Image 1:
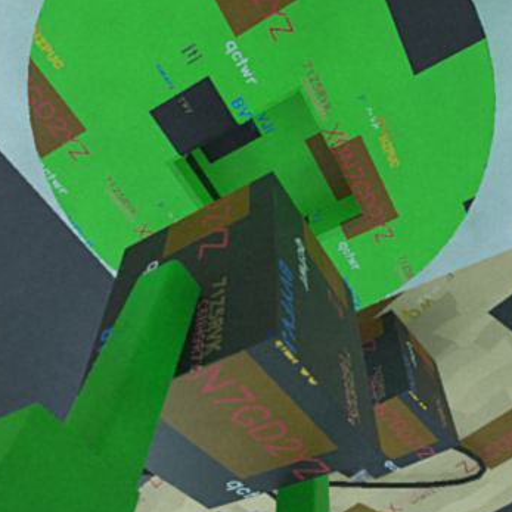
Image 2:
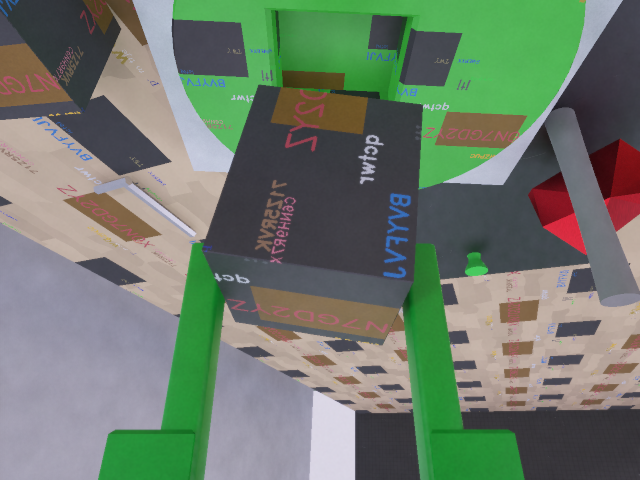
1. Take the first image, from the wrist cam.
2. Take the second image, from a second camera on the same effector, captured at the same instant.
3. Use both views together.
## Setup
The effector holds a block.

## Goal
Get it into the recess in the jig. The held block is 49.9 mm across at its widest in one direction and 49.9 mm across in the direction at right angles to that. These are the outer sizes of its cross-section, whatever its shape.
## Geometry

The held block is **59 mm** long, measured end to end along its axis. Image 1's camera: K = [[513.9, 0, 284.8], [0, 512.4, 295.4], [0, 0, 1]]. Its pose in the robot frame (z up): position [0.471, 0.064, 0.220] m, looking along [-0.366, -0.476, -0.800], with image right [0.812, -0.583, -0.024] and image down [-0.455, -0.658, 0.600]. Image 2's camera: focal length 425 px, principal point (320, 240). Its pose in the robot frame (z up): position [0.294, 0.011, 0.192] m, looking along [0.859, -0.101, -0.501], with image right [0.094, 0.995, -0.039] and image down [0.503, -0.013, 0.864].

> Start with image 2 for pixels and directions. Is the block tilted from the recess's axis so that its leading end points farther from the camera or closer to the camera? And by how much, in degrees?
0°
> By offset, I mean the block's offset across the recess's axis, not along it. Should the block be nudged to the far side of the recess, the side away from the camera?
Yes
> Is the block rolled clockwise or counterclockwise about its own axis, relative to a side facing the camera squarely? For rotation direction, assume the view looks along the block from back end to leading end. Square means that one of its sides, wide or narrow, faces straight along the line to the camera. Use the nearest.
counterclockwise
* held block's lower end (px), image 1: (243, 270)
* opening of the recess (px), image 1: (270, 191)
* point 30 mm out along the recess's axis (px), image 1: (266, 231)
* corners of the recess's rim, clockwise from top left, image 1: (171, 164), (300, 92), (364, 217), (247, 270)
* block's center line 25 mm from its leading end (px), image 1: (240, 329)
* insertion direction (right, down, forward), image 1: [0.02, -0.60, 0.80]
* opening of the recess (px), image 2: (337, 76)
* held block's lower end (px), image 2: (335, 150)
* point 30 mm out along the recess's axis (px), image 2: (336, 128)
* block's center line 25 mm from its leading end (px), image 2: (325, 208)
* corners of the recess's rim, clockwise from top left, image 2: (270, 13), (413, 20), (389, 125), (278, 120)
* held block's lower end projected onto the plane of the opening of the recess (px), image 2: (338, 61)
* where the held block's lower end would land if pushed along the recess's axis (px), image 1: (254, 200)
